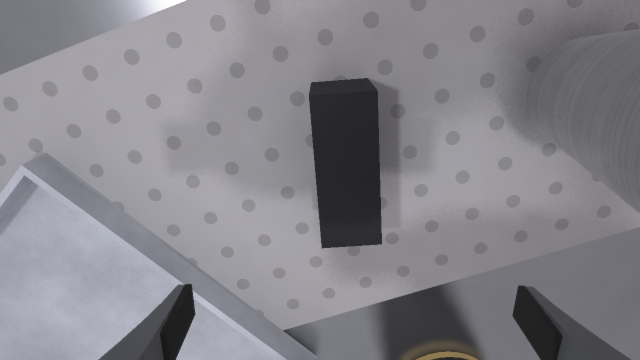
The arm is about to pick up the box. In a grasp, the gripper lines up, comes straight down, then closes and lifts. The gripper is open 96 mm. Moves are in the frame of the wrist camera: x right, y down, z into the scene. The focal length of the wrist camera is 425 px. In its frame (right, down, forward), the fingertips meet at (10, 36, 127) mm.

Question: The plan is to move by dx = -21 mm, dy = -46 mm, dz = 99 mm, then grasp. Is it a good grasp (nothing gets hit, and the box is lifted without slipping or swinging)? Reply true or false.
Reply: true
